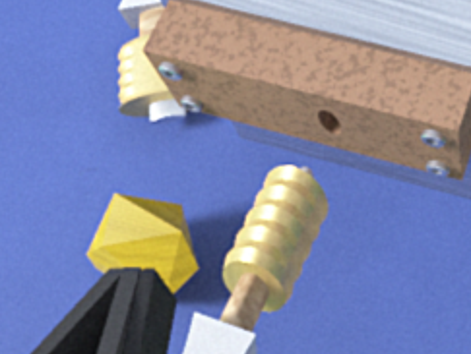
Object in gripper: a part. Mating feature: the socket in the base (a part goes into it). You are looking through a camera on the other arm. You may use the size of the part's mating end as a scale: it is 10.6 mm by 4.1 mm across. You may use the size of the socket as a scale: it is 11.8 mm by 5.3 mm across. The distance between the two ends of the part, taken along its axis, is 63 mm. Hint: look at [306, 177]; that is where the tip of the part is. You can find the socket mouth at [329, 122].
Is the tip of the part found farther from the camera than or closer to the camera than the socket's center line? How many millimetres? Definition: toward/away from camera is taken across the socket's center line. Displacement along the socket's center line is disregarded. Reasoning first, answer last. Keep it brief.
Tip at [306, 177], socket at [329, 122]
Gap along the axis ≈ 14.3 mm
Pushed straight in, it lands at [329, 121]
Its miss has a component of 0.7 px closer to the camera
Scale that way ≈ 1.66 px/mm
Offset = 0.7 / 1.66 = 0.4 mm
Answer: Closer, 0.4 mm
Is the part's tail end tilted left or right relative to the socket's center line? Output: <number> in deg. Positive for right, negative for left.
-3
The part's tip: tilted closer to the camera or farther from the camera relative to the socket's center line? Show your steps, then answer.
If it were straight, the part would be seen about 72° from end-on
It's seen about 65° from end-on
Its tail end leans 72 - 65 = 7° closer to the camera, so its tip points farther from the camera
Answer: Farther
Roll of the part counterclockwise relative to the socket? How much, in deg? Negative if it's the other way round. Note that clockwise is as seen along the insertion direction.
-10
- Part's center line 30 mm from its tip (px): [247, 302]
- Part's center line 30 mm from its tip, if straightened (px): [252, 309]
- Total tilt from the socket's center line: 8°
